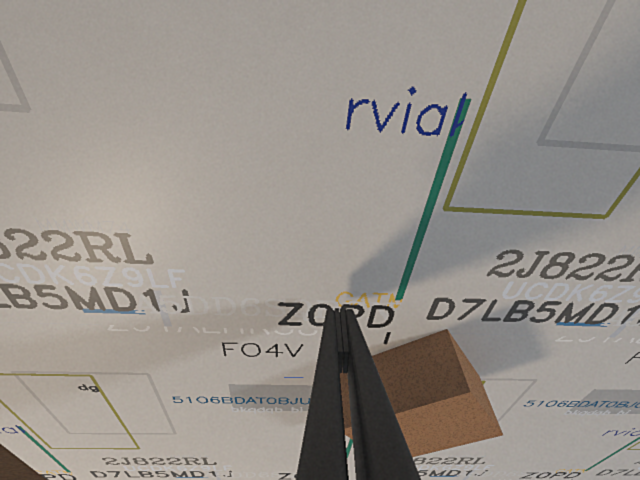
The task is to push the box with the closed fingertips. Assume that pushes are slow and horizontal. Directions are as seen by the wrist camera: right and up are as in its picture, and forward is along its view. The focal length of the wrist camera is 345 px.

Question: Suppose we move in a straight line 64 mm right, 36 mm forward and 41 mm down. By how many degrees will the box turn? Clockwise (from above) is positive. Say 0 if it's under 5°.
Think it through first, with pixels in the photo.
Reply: The push goes from (339, 318) to (454, 379).
In the photo, it goes mostly right.
The center of mass is at (415, 400). Projected to the push's height, it's at (413, 391).
The push's line passes above the center of mass.
Pushing right, above the center of mass, turns it clockwise.
Answer: 44

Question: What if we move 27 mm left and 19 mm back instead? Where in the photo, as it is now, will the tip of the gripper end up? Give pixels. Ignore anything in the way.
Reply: (271, 329)
